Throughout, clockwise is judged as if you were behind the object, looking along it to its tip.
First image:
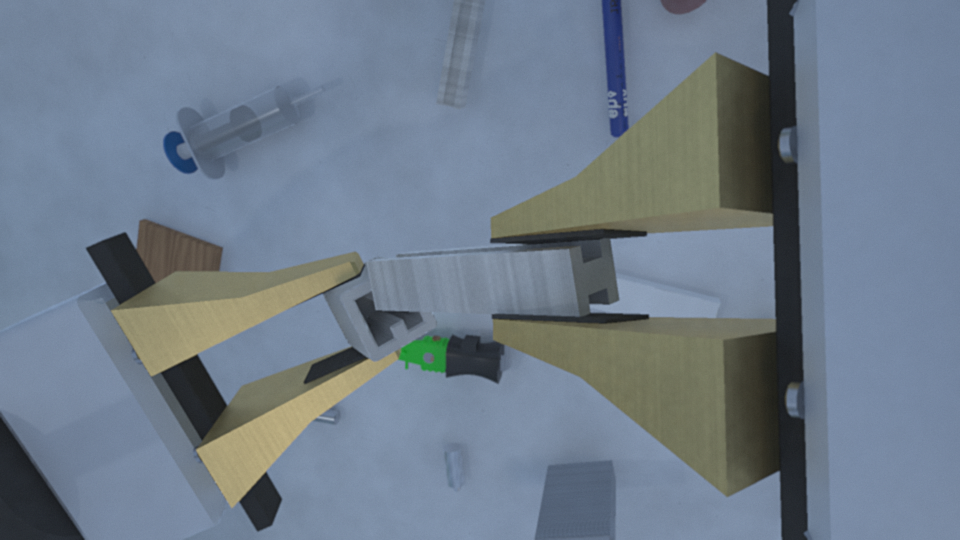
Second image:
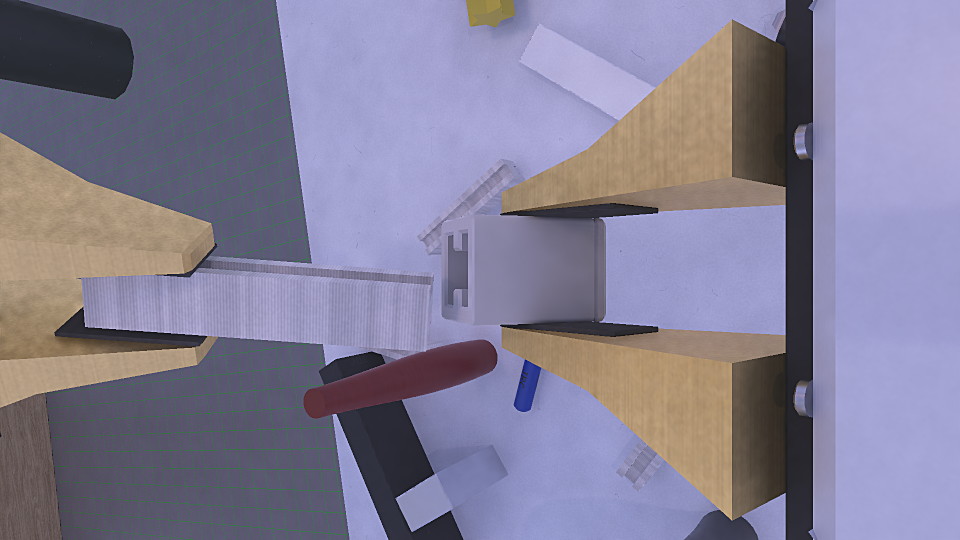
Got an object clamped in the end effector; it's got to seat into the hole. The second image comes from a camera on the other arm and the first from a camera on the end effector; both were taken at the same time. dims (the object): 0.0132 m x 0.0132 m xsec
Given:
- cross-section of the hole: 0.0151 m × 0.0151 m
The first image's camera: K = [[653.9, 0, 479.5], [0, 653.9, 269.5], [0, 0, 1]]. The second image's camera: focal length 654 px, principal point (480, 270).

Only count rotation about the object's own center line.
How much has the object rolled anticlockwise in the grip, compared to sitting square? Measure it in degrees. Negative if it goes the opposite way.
12

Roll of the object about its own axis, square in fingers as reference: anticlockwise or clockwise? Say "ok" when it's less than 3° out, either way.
anticlockwise
